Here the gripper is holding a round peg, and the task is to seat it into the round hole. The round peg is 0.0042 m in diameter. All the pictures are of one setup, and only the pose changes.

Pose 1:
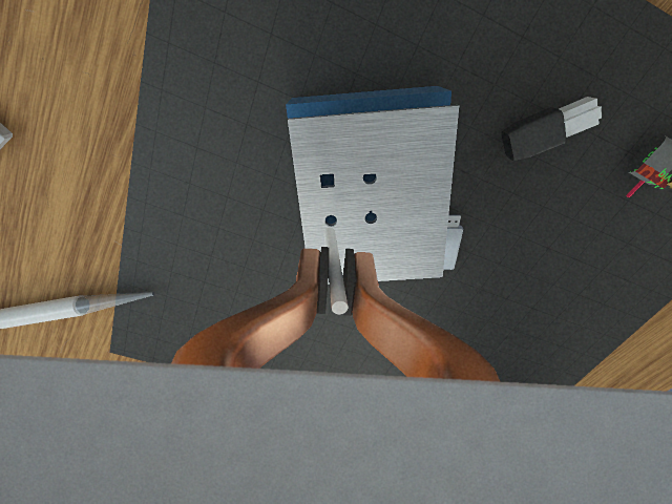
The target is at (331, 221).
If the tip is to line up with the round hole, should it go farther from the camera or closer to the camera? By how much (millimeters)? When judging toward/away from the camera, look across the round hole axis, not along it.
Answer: 3.7 mm farther
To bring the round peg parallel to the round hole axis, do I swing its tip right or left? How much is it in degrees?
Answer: 4° right

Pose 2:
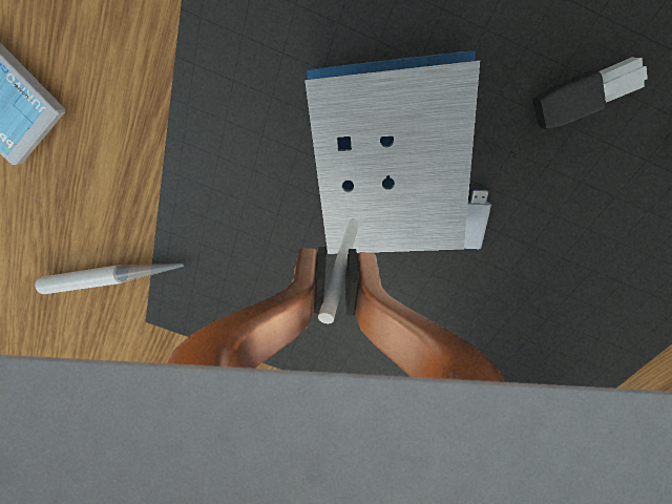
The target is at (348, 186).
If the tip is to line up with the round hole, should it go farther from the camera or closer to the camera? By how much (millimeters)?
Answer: 4.2 mm closer
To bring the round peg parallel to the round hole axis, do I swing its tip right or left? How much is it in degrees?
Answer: 4° left

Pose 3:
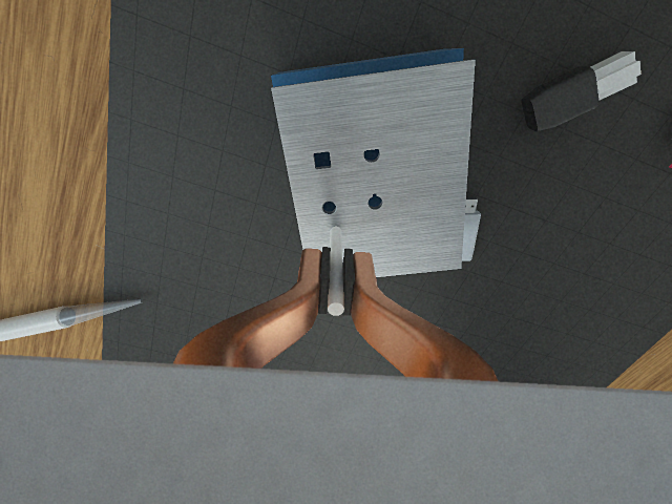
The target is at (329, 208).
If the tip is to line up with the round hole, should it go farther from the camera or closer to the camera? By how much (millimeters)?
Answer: 8.1 mm closer
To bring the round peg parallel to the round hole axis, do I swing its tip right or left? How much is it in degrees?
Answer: 0°

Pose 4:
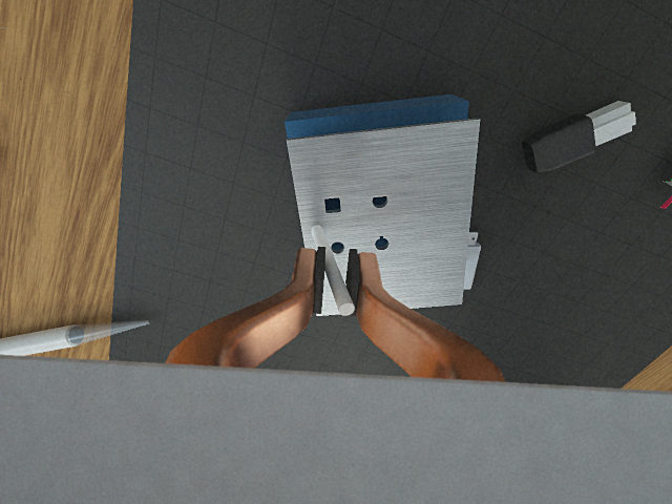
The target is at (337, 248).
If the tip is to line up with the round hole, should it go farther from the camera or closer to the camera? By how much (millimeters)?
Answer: 7.4 mm farther
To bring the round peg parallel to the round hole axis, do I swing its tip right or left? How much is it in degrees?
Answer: 13° right

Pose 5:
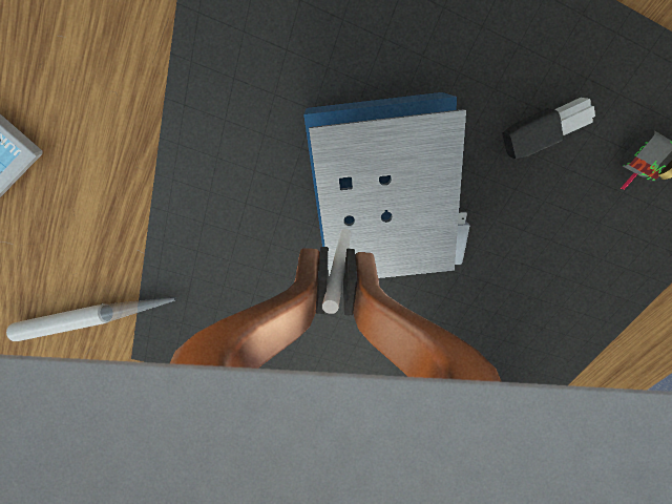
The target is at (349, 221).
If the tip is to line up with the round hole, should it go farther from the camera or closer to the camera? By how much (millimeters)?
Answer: 7.4 mm farther
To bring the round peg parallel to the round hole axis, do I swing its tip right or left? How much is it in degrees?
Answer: 8° left
